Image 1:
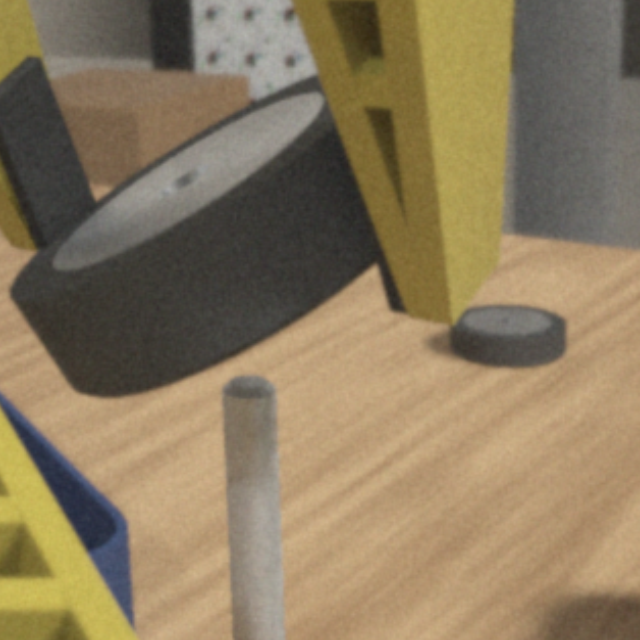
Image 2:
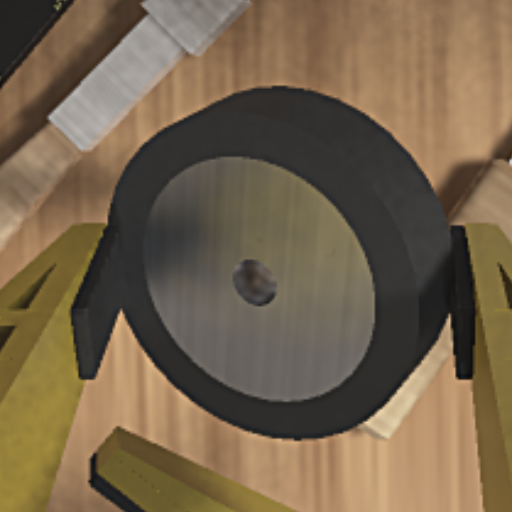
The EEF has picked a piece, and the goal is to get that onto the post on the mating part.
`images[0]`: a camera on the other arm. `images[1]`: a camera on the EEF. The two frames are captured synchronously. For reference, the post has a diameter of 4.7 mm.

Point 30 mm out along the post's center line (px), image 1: [235, 42]
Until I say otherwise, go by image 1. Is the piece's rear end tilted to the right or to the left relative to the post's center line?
Left
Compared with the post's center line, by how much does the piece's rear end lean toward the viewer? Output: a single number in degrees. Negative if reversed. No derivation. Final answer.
0
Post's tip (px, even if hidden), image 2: [299, 230]
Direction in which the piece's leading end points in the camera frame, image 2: [0.40, -0.33, 0.85]
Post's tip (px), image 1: [248, 381]
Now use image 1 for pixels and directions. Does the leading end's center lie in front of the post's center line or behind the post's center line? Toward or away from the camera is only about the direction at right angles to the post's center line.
In front
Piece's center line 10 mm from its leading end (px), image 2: [256, 281]
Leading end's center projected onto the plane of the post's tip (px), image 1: [253, 385]
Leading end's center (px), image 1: [249, 280]
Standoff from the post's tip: 9.6 mm
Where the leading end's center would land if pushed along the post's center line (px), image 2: [307, 236]
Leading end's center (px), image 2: [302, 244]
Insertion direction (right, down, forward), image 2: [0.00, -0.07, 1.00]
